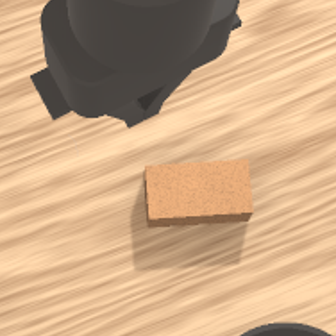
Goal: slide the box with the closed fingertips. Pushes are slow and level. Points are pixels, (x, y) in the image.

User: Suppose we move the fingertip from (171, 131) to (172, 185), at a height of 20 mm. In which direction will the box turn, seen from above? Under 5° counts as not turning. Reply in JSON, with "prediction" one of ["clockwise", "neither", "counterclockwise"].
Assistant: {"prediction": "counterclockwise"}
